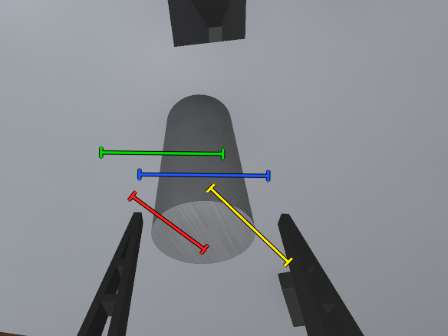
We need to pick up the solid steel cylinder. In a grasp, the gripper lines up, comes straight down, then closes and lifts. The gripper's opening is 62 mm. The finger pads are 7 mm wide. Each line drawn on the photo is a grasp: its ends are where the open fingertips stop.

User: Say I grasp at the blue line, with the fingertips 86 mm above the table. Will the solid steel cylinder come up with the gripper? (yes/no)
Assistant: no
